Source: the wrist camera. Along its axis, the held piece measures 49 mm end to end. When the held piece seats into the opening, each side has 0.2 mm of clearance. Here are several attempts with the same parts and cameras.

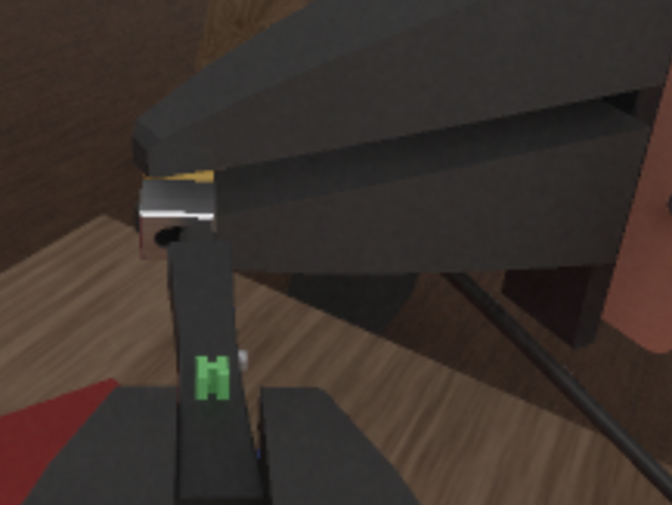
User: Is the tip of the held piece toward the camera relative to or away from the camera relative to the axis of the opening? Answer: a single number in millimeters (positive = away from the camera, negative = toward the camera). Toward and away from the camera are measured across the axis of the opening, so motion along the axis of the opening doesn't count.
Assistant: -0.7
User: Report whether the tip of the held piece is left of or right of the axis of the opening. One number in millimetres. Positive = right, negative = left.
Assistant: +2.5
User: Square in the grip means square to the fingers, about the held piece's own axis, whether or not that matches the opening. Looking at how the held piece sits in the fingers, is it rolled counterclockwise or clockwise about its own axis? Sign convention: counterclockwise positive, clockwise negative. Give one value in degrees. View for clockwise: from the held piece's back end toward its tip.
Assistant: 0
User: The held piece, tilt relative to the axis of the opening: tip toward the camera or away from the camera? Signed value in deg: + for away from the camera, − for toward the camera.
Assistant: +4
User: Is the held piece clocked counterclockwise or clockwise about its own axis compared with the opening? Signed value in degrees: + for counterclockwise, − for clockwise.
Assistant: 0
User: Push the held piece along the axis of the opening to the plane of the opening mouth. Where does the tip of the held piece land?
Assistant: (197, 234)

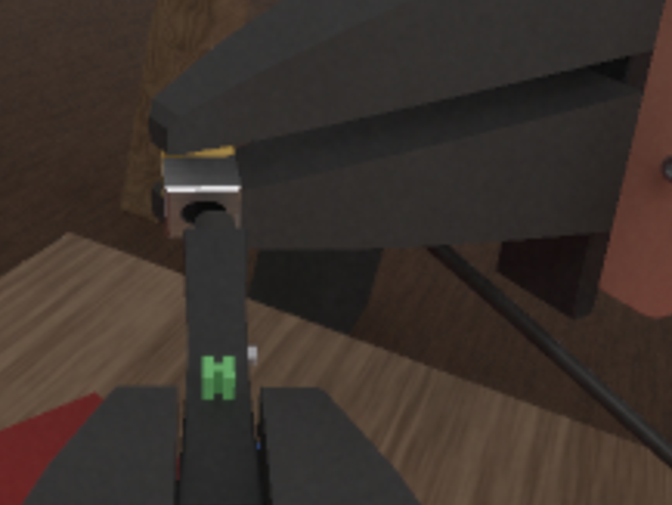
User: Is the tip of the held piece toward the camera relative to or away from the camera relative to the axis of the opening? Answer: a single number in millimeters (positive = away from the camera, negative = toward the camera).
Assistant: +0.2
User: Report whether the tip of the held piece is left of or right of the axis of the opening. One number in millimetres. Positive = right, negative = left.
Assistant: +1.3
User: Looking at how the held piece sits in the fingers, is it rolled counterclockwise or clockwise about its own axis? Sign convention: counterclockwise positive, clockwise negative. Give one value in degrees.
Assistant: +1
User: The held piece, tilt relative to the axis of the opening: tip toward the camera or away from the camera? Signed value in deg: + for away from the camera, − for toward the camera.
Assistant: -1
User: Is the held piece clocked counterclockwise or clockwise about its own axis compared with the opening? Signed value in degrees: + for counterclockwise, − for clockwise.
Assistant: 0
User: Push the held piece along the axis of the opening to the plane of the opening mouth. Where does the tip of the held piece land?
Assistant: (214, 213)

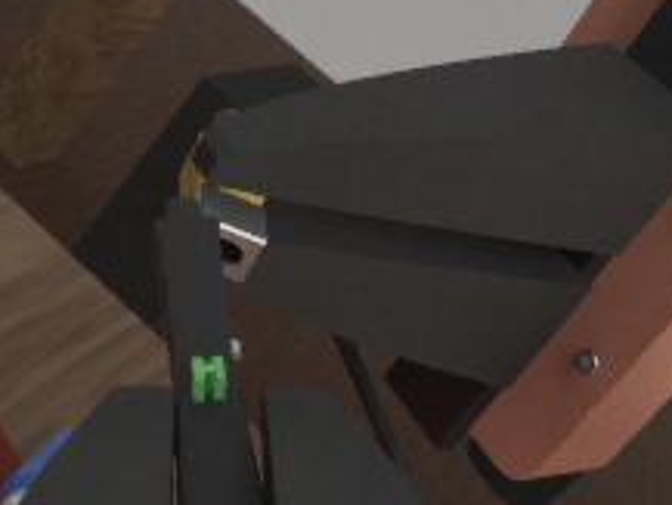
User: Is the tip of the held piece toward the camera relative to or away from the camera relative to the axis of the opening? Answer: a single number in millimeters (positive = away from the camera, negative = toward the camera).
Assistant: -7.0
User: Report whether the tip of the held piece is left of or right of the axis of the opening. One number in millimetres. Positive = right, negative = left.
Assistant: -5.1
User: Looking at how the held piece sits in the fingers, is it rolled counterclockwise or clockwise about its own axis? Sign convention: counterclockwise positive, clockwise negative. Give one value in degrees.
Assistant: 0
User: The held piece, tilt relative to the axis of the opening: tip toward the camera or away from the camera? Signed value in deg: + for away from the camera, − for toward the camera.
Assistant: -3
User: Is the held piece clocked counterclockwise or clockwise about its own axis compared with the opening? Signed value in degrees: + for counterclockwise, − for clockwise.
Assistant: +24
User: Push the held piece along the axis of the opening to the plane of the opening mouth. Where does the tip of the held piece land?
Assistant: (181, 204)

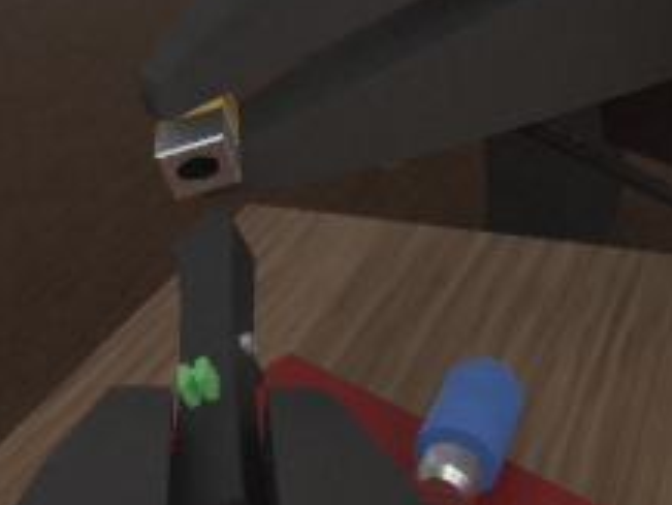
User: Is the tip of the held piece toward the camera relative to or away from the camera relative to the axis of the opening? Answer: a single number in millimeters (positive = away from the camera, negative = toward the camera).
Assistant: +2.9
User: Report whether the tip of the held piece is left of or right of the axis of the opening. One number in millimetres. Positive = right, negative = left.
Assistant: +2.1
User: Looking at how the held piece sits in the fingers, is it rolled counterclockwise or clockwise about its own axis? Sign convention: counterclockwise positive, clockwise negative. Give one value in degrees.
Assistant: +28
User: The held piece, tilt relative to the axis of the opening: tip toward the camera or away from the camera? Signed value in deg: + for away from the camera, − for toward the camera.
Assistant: 0
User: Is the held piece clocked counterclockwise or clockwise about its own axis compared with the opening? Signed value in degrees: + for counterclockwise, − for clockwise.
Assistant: +8
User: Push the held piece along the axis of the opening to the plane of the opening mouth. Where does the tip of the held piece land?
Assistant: (214, 189)
